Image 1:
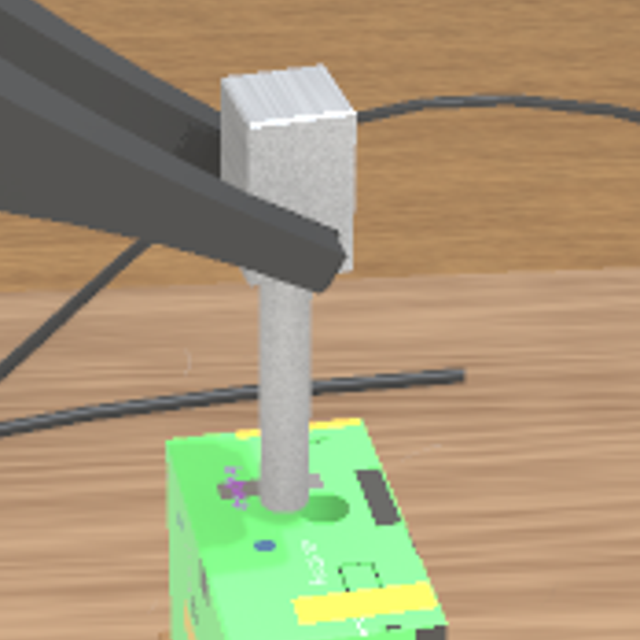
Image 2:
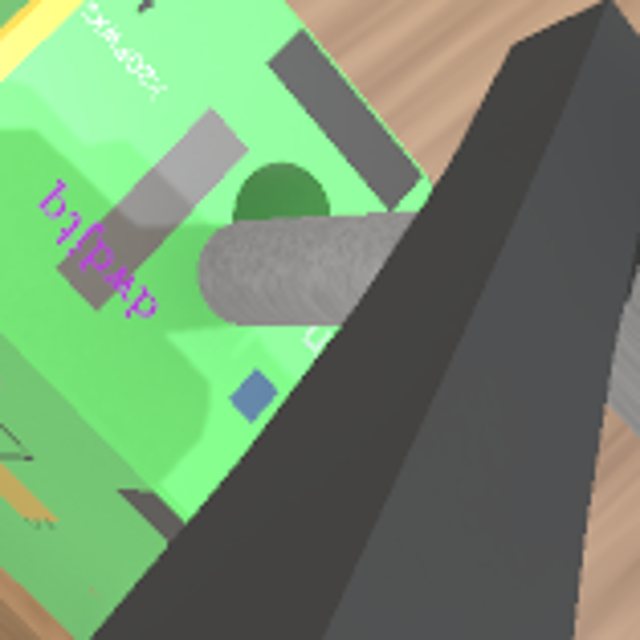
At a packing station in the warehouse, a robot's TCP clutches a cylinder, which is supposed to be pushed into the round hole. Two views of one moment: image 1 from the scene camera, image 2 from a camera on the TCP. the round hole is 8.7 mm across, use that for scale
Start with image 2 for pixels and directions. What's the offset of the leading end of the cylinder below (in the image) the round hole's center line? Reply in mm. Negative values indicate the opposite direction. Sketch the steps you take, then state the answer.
Leading end at (245, 273), round hole at (282, 216)
Gap along the axis ≈ 2.7 mm
Pushed straight in, it lands at (226, 274)
Its miss has a component of 54.2 px toward the bottom of the picture
Scale that way ≈ 12.89 px/mm
Offset = 54.2 / 12.89 = 4.2 mm
Answer: 4.2
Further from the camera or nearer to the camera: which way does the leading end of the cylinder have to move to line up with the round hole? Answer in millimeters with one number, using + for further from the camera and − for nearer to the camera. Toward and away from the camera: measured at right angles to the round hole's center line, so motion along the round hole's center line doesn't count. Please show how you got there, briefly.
Image 2: leading end at (245, 273), round hole at (282, 216)
Image 1: leading end at (284, 498), round hole at (323, 508)
Let g be the gap along the axis, d the offset away from image 2's camera, and s the offset downward in image 2
s ≈ 4.2 mm
In image 2 it looks -3.0 mm out along the axis: 0.52 g + 0.85 d - 0.02 s = -3.0
In image 1 it looks 1.4 mm out along the axis: 0.81 g - 0.28 d - 0.52 s = 1.4
Solving: g = 2.7 mm, d = -5.1 mm
Answer: 5.1
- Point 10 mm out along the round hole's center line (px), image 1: (324, 458)
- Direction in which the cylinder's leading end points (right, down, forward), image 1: [0.01, 0.80, 0.60]
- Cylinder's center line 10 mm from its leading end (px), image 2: (316, 270)
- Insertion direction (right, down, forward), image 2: [-0.72, 0.03, 0.69]
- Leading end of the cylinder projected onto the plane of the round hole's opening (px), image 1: (284, 512)
